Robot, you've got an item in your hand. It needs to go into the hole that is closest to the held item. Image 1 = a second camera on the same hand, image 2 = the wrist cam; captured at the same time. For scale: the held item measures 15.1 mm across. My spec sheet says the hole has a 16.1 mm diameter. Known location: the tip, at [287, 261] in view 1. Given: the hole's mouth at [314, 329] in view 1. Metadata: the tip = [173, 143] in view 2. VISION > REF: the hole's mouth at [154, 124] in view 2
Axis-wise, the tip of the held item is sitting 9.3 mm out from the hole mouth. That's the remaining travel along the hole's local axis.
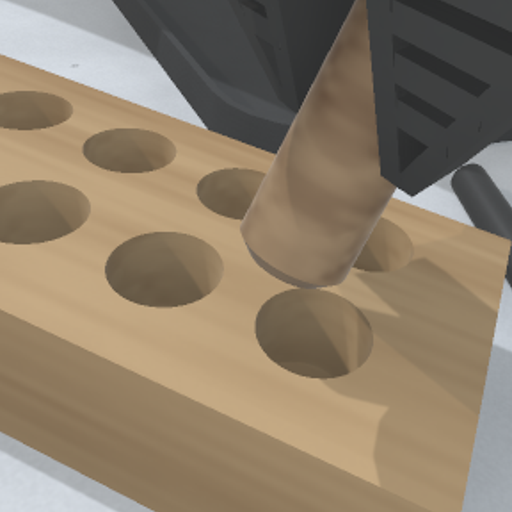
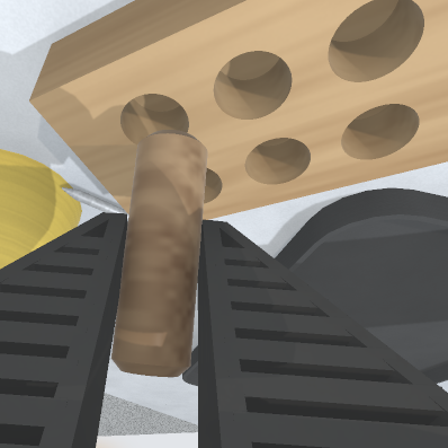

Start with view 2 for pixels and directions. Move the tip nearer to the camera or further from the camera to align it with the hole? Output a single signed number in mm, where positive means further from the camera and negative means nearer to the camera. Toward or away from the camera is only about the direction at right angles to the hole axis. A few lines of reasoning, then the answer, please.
View 2: tip at [173, 143], hole at [154, 124]
View 1: tip at [287, 261], hole at [314, 329]
Let g be the gap along the axis, d the offset away from view 2's camera, and s the offset to the right in view 2
s ≈ 4.5 mm
In view 2 it looks 3.3 mm out along the axis: 0.63 g + 0.77 d - 0.03 s = 3.3
In view 1 it looks -5.5 mm across the axis (right is positive): 0.68 d - 0.73 s = -5.5
Solving: g = 9.4 mm, d = -3.3 mm
=> 3.3

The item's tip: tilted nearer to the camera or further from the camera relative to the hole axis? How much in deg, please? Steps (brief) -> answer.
If it were straight, the item would be seen about 42° from end-on
It's seen about 62° from end-on
Its tail end leans 62 - 42 = 20° further from the camera, so its tip points nearer to the camera
=> 20° nearer

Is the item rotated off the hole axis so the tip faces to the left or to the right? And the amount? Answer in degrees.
1° right

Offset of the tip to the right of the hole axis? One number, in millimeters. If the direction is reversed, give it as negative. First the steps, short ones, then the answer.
Tip at [173, 143], hole at [154, 124]
Gap along the axis ≈ 9.3 mm
Pushed straight in, it lands at [175, 114]
Its miss has a component of 19.7 px to the right
Scale that way ≈ 4.34 px/mm
Offset = 19.7 / 4.34 = 4.5 mm
=> 4.5
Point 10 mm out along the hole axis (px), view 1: [328, 271]
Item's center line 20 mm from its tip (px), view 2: [164, 233]
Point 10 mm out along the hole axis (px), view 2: [151, 154]
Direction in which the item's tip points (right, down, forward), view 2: [0.10, -0.97, 0.22]
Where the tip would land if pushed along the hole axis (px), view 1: [276, 315]
